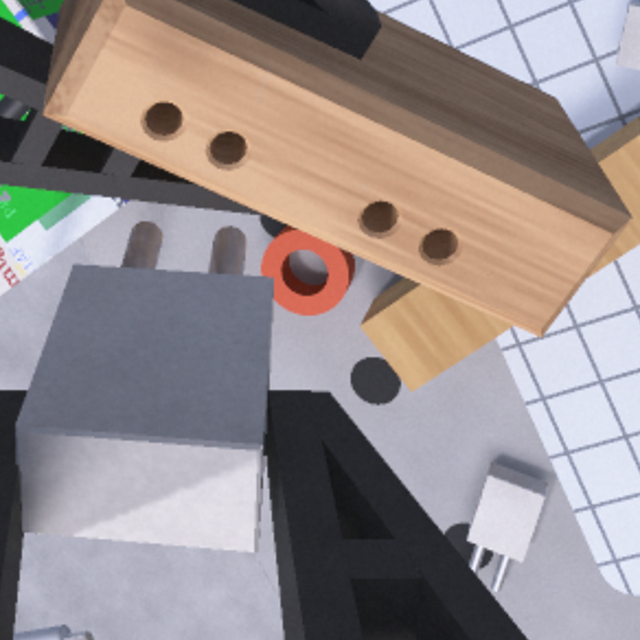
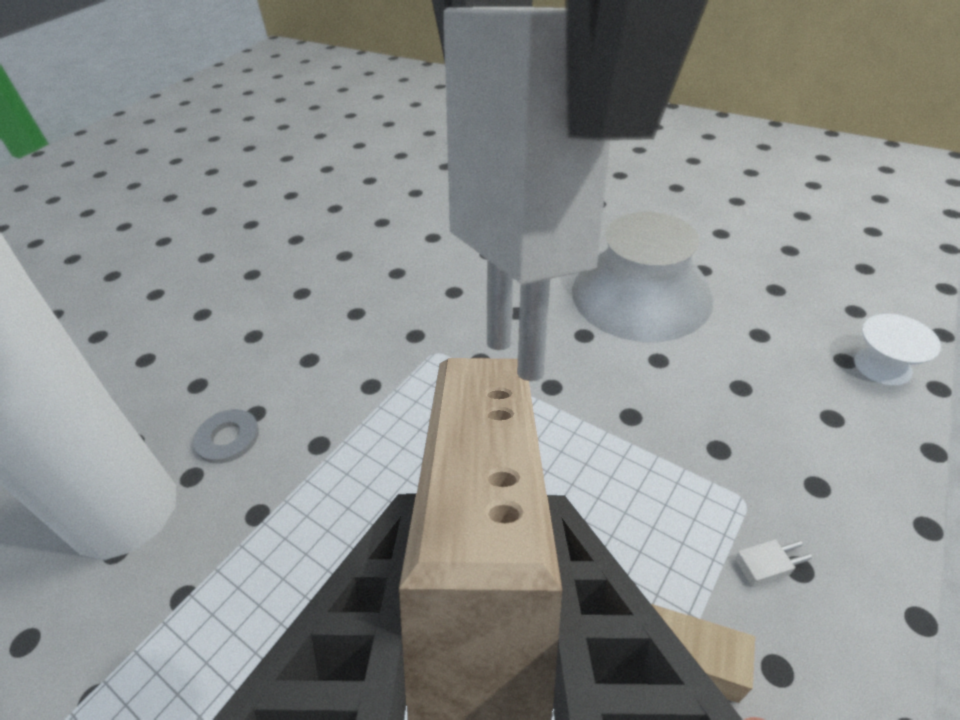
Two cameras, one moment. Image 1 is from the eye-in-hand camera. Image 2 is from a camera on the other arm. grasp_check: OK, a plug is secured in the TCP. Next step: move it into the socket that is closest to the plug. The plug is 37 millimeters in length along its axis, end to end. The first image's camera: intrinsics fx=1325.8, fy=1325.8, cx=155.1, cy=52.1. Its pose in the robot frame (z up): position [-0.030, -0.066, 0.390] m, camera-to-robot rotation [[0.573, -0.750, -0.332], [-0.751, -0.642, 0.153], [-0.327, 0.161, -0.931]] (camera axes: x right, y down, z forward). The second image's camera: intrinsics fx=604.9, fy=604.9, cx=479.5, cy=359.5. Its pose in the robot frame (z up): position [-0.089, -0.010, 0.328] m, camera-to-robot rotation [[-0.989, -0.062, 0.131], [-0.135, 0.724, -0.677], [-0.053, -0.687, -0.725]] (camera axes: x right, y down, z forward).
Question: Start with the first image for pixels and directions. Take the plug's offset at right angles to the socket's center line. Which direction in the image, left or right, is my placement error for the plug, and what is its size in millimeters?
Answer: Left, 1.5 mm
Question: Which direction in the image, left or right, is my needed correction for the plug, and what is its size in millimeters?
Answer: Right, 1.5 mm
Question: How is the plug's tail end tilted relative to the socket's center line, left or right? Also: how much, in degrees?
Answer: 6.8 degrees left
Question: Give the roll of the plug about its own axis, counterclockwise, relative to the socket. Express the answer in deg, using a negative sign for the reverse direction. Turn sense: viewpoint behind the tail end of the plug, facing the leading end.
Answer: +26.9
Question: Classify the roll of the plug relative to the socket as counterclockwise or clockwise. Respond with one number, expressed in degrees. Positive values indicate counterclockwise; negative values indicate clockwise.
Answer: +26.9
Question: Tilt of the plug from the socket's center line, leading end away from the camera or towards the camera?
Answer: Away
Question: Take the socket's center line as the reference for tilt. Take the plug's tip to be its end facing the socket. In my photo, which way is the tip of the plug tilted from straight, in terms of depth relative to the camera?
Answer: Away from the camera
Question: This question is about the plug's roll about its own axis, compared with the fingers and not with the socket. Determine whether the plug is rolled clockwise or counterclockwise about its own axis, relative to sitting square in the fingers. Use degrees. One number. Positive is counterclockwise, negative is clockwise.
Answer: -0.2
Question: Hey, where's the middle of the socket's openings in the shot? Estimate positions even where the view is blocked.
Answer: (196, 135)
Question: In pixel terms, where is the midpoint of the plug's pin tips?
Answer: (188, 238)
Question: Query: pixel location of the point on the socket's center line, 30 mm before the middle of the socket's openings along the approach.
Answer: (207, 292)
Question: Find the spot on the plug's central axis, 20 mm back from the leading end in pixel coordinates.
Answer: (164, 354)
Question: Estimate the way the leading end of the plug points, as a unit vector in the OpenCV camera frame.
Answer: [0.12, -0.34, 0.93]
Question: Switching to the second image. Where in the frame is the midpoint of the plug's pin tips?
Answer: (514, 358)
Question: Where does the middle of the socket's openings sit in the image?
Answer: (503, 493)
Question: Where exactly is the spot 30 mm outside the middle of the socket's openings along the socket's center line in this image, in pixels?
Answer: (508, 282)
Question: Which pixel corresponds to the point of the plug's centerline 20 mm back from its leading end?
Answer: (519, 196)
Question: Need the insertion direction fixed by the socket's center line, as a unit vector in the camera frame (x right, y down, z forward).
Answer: [-0.01, 0.92, 0.39]
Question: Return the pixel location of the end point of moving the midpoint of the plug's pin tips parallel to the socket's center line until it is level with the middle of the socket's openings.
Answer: (509, 498)
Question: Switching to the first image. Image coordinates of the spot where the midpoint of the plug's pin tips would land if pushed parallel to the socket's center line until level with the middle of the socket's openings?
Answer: (183, 137)
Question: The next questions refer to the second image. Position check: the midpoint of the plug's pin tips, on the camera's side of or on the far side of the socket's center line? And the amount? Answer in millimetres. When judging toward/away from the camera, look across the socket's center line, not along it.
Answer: 1.1 mm to the camera's side
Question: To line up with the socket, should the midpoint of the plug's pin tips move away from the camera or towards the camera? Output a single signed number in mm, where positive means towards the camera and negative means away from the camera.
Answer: -1.1
